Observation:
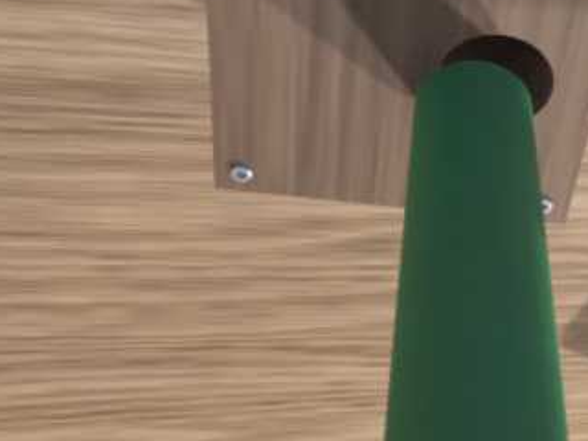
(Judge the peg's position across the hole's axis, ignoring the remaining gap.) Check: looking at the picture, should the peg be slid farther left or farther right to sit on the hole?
Farther right
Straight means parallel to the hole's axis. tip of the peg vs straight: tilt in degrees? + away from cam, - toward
+3.9°
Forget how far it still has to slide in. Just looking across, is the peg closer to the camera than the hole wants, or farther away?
farther away
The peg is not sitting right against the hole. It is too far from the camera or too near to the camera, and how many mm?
Too far from the camera, by 1.2 mm.
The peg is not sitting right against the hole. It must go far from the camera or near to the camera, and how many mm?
Near to the camera, by 1.2 mm.
